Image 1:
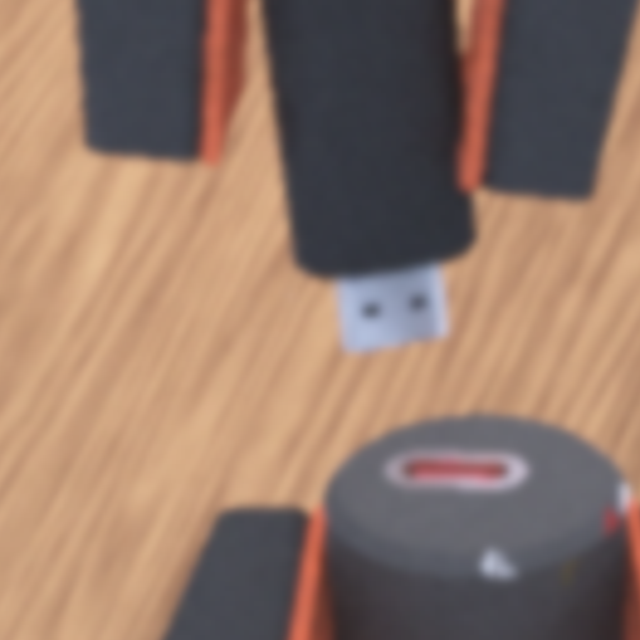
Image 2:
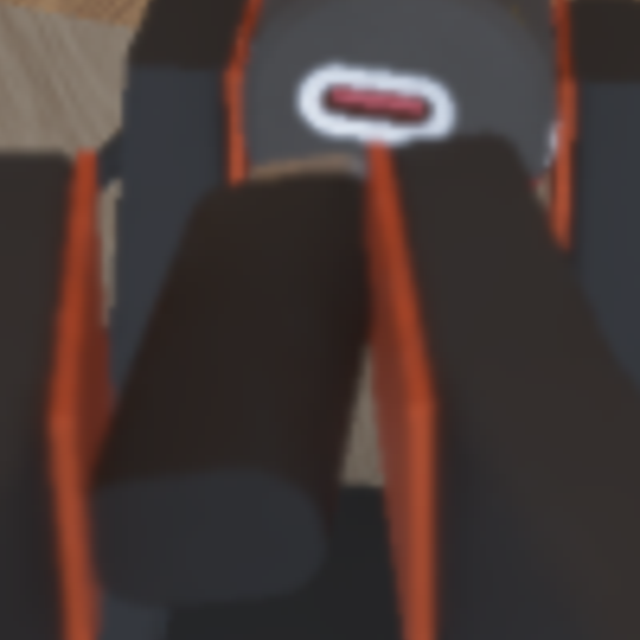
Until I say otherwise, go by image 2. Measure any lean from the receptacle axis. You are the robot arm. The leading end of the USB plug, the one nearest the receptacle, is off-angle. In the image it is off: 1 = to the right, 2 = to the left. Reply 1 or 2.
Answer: 1
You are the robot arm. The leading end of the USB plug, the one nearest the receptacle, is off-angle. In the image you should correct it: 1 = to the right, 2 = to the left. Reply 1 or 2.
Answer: 2
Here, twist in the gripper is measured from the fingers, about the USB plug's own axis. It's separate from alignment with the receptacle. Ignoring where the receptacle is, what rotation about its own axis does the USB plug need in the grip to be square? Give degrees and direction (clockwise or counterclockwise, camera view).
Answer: 13.1° clockwise
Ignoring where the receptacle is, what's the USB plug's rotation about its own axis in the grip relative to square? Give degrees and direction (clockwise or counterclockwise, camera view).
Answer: 13.1° counterclockwise
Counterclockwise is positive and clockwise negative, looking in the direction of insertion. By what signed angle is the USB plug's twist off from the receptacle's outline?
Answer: +20.0°
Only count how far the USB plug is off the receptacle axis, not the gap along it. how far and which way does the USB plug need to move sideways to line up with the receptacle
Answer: 4.3 mm right
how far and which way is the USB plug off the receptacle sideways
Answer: 4.3 mm left
